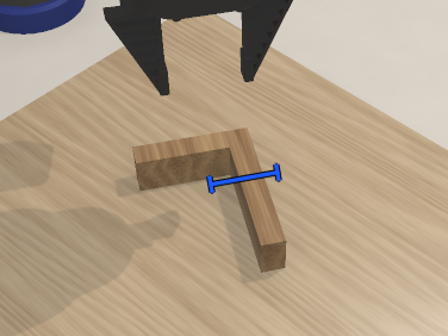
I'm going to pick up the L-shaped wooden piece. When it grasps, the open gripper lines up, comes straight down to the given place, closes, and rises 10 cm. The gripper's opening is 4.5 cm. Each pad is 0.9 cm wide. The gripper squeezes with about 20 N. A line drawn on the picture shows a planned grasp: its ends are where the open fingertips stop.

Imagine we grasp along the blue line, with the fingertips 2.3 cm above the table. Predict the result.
It's held firmly, and lifts cleanly.
